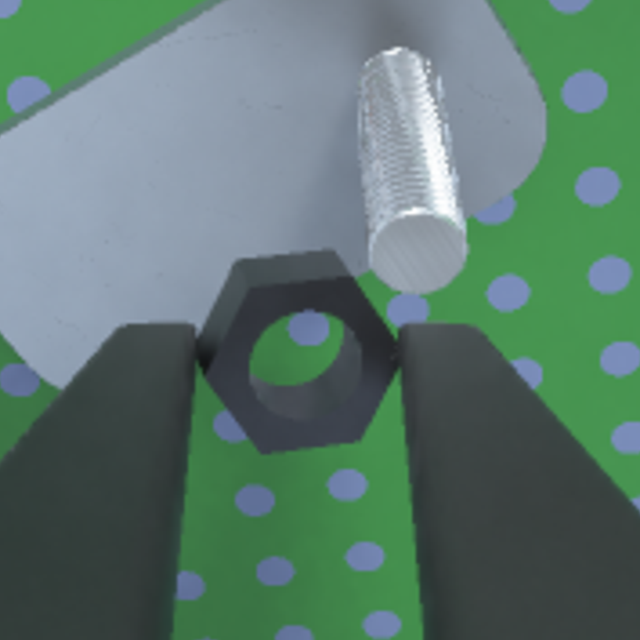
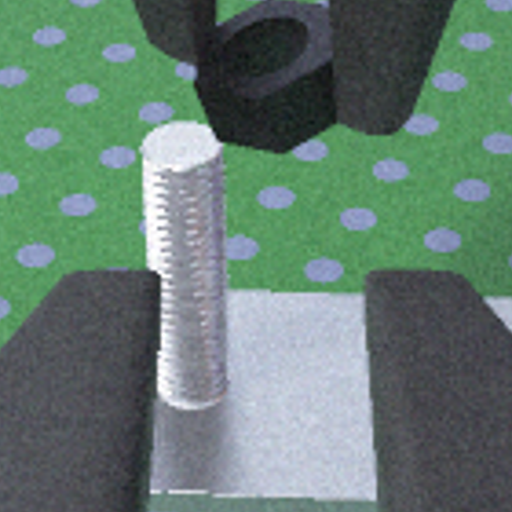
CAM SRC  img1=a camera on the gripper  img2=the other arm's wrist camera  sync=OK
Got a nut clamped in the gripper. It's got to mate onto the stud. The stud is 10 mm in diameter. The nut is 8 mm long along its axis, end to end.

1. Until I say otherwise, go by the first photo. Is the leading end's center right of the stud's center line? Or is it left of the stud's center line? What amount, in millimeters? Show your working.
Leading end at (289, 334), stud at (417, 254)
Gap along the axis ≈ 8.6 mm
Pushed straight on, it lands at (289, 286)
Its miss has a component of 129.4 px left
Scale that way ≈ 10.21 px/mm
Offset = 129.4 / 10.21 = 12.7 mm
Answer: left, 12.7 mm
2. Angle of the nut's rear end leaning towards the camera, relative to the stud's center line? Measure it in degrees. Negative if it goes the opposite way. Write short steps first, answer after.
Leading end at (289, 334)
10 mm back along its center line: (309, 372)
If it were straight, that would be at (289, 396)
The difference has a component of 20.0 px towards the camera
At about 9.28 px/mm, that's 20.0 / 9.28 = 2.2 mm
Its rear end leans asin(2.2 / 10) = 13° that way, so its leading end points away from the camera
Answer: 13
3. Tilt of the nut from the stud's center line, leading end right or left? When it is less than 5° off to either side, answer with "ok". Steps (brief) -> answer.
Leading end at (289, 334)
10 mm back along its center line: (309, 372)
If it were straight, that would be at (289, 396)
The difference has a component of 21.9 px right
At about 11.21 px/mm, that's 21.9 / 11.21 = 2.0 mm
Its rear end leans asin(2.0 / 10) = 12° that way, so its leading end points left
Answer: left
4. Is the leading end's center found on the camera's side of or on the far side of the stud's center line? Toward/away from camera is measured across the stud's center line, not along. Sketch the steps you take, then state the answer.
The first photo: leading end at (289, 334), stud at (417, 254)
The second photo: leading end at (286, 103), stud at (182, 143)
Let g be the gap along the axis, d the offset away from the first photo's camera, and s the offset to the right in the first photo
s ≈ -12.7 mm
In the first photo it looks 6.1 mm out along the axis: 0.51 g + 0.86 d + 0.06 s = 6.1
In the second photo it looks 4.1 mm out along the axis: 0.82 g + 0.47 d + 0.33 s = 4.1
Solving: g = 8.4 mm, d = 3.0 mm
Answer: far side
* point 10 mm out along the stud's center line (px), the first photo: (424, 309)
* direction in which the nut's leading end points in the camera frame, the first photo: [-0.18, -0.30, 0.94]
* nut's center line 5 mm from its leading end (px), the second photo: (274, 70)
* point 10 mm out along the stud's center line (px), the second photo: (179, 72)
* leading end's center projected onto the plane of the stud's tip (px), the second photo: (287, 164)
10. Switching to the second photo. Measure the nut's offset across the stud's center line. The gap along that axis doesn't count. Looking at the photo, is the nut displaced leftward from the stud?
No
